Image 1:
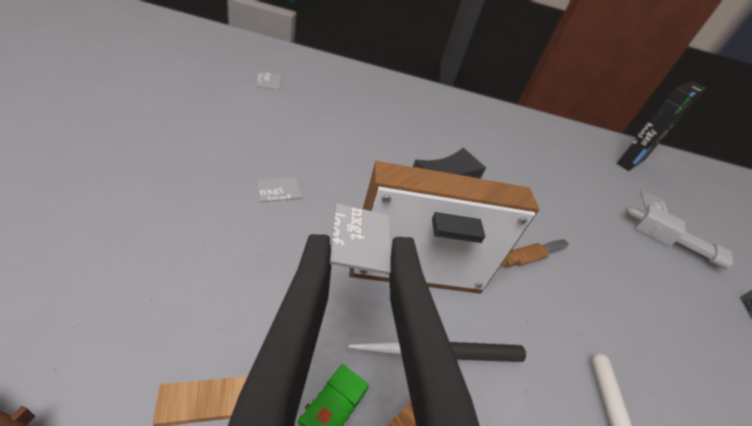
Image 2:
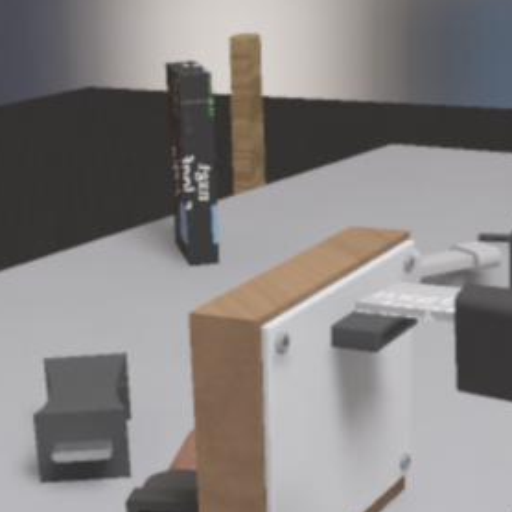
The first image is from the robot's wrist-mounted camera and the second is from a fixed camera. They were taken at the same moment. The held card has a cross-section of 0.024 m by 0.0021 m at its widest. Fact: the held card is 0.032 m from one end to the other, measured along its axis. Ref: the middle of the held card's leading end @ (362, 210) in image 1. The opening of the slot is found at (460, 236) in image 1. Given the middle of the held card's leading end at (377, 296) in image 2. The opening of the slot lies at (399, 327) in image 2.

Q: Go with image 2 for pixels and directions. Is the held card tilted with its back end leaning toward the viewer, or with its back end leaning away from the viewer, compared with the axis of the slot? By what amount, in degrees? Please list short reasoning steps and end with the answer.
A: Leading end at (377, 296)
10 mm back along its center line: (420, 300)
If it were straight, that would be at (420, 300)
The difference has a component of 0.0 px toward the viewer
At about 1.67 px/mm, that's 0.0 / 1.67 = 0.0 mm
Its back end leans asin(0.0 / 10) = 0° that way
So: 0°
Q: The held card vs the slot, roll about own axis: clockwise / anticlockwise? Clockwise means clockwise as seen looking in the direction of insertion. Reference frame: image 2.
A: Clockwise
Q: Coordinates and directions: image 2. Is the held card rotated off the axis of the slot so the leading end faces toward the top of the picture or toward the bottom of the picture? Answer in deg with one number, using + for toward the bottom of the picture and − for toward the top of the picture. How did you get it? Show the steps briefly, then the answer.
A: Leading end at (377, 296)
10 mm back along its center line: (420, 300)
If it were straight, that would be at (420, 300)
The difference has a component of 0.0 px toward the top of the picture
At about 4.6 px/mm, that's 0.0 / 4.6 = 0.0 mm
Its back end leans asin(0.0 / 10) = 0° that way
So: 0
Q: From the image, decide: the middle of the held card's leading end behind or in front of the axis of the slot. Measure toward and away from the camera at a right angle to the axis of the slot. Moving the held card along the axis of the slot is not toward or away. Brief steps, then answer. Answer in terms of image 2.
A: Image 2: leading end at (377, 296), slot at (399, 327)
Image 1: leading end at (362, 210), slot at (460, 236)
Let g be the gap along the axis, d the offset away from image 2's camera, and s the offset downward in image 2
s ≈ -7.0 mm
In image 2 it looks -5.6 mm out along the axis: 0.93 g + 0.37 d = -5.6
In image 1 it looks -39.4 mm across the axis (right is positive): 0.68 d - 0.73 s = -39.4
Solving: g = 20.0 mm, d = -65.5 mm
So: In front
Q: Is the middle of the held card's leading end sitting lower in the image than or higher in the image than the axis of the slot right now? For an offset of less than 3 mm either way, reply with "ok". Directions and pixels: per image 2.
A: Higher
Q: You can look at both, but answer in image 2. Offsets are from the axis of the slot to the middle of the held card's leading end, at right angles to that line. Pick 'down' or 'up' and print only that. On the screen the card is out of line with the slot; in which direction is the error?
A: up
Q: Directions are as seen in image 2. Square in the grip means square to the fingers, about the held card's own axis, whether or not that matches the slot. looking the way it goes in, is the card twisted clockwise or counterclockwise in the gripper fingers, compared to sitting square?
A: clockwise
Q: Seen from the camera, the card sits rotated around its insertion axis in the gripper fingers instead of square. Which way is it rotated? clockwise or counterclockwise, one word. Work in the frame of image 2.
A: clockwise
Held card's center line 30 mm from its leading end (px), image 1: (360, 264)
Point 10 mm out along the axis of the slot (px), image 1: (463, 250)
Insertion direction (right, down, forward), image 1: [0.00, -0.70, 0.72]
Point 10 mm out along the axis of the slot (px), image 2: (433, 331)
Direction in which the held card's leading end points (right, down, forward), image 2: [-0.83, -0.18, 0.52]
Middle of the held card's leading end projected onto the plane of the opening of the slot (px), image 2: (297, 287)
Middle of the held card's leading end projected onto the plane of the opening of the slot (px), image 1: (363, 181)
